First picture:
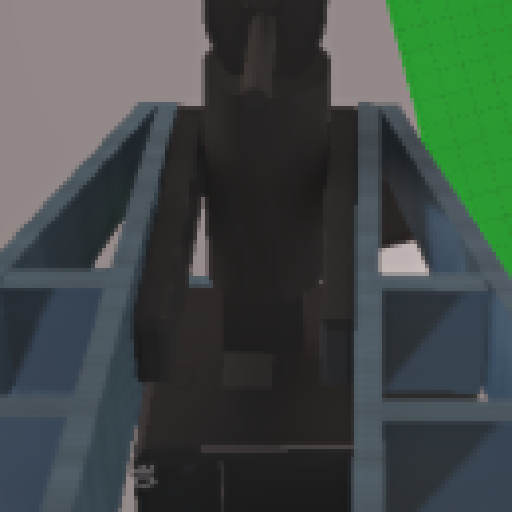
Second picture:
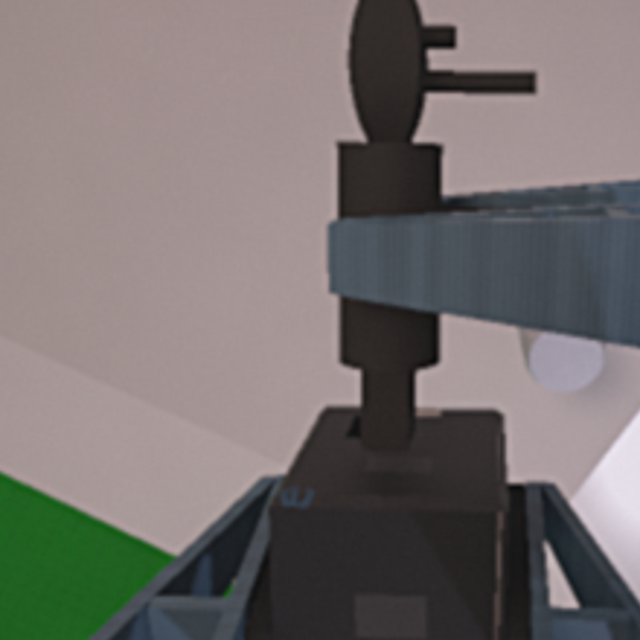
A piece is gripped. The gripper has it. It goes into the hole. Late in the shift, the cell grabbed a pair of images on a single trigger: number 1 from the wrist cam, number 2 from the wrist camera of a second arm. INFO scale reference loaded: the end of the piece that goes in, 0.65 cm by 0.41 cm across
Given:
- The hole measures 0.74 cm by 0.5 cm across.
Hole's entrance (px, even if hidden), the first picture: [377, 330]
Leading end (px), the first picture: [265, 335]
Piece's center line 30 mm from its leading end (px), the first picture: [267, 15]
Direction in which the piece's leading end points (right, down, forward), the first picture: [-0.03, 0.88, 0.47]
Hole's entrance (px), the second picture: [375, 426]
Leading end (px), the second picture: [389, 440]
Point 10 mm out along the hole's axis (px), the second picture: [374, 328]
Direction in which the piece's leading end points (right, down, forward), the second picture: [-0.02, 0.97, 0.23]
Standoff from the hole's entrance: 1.7 mm
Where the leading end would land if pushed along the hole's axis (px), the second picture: [389, 458]
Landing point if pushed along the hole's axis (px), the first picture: [266, 351]
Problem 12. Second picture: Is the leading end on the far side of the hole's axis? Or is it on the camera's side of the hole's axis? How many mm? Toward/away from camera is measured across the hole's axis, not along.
Camera's side, 9.3 mm
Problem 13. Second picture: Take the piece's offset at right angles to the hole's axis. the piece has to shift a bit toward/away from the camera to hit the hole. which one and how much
away, 9.3 mm
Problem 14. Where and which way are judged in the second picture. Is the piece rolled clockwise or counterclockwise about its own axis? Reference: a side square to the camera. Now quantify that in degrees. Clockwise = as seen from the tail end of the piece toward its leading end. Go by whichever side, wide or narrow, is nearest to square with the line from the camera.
Clockwise, 7 degrees
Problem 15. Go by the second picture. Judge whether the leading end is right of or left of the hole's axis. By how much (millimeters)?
Right, 1.3 mm
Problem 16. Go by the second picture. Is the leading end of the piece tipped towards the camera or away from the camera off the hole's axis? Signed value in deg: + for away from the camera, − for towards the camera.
-2
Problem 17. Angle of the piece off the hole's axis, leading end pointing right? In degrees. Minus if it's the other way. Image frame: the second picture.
0
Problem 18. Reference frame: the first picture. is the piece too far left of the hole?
yes
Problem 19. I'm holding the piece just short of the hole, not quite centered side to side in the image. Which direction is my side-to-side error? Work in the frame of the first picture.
Leftward.
